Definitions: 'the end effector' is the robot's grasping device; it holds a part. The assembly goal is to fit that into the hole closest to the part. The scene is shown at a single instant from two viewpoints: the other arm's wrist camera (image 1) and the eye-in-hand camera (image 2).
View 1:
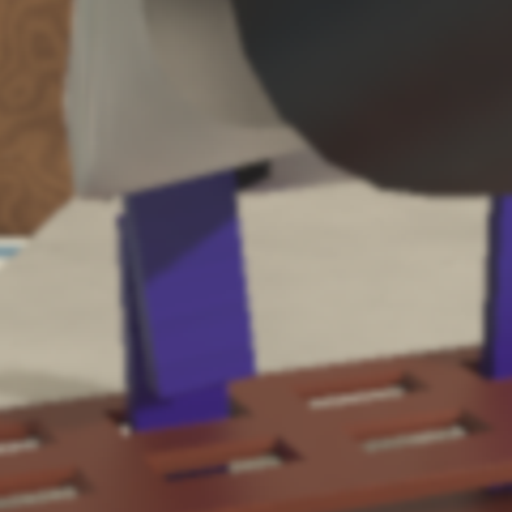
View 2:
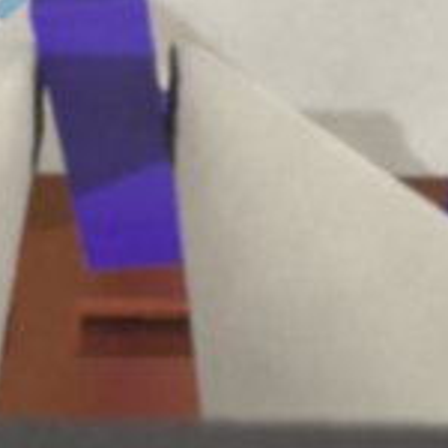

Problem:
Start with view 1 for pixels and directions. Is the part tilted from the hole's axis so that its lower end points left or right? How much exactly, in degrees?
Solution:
right, 5°

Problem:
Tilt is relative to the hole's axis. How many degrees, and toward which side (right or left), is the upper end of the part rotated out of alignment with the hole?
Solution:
5° to the left

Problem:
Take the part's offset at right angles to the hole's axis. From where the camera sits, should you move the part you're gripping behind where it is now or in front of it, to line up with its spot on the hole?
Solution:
In front

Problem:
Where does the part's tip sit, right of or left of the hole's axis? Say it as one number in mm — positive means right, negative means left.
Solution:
-3.0

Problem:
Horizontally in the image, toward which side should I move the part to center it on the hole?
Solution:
The right.

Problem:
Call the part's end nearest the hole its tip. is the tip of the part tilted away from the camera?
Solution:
yes

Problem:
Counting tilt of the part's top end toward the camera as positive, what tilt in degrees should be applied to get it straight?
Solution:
-2°

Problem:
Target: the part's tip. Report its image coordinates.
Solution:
(203, 383)

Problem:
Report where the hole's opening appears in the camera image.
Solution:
(223, 457)

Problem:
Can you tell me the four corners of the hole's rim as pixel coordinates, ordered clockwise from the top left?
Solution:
(152, 457), (273, 438), (295, 458), (171, 477)

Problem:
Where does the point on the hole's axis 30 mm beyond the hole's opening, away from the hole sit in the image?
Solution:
(219, 280)

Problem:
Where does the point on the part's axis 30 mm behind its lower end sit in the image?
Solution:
(180, 207)

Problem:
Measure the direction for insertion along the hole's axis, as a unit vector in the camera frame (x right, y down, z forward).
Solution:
[0.00, 0.90, 0.44]

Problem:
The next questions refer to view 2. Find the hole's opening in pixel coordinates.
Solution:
(137, 327)

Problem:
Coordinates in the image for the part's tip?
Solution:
(136, 255)

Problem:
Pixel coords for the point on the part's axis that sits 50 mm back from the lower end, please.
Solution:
(97, 50)

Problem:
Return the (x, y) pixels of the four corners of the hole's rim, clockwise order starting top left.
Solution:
(80, 305), (194, 306), (195, 351), (76, 350)

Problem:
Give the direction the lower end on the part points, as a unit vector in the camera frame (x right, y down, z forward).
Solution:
[0.11, 0.77, 0.63]

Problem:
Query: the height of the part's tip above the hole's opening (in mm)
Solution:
10.4 mm

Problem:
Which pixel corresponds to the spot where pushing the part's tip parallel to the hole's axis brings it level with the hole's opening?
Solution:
(137, 290)

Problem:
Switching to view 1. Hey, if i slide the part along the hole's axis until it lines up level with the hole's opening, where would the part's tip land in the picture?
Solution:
(205, 441)

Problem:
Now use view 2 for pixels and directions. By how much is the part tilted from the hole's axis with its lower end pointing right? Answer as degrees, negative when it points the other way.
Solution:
6

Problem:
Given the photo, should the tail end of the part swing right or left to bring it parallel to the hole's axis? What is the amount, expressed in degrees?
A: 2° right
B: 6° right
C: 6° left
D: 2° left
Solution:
B
